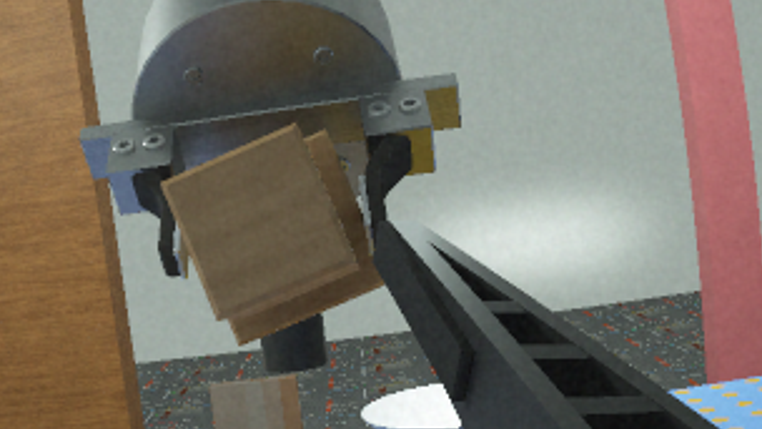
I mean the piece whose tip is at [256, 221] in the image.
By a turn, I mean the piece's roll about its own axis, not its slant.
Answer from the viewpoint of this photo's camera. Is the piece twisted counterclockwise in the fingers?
Yes
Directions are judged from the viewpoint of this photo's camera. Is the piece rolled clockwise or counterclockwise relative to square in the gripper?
Counterclockwise
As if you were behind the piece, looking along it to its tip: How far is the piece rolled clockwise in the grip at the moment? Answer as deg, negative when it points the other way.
16
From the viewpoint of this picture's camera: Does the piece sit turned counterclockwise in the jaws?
Yes
